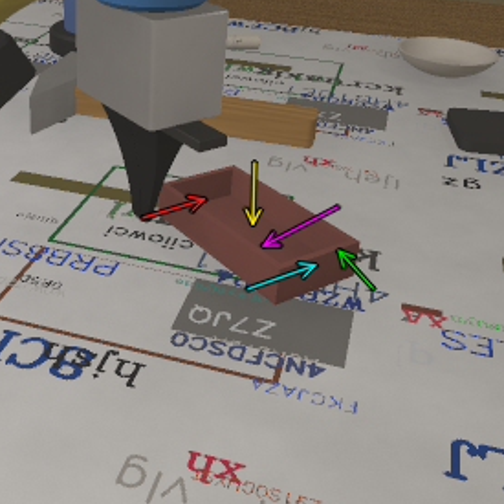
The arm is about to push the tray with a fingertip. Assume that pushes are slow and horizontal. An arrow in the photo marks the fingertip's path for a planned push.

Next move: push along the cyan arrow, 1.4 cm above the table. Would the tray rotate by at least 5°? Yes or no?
Yes
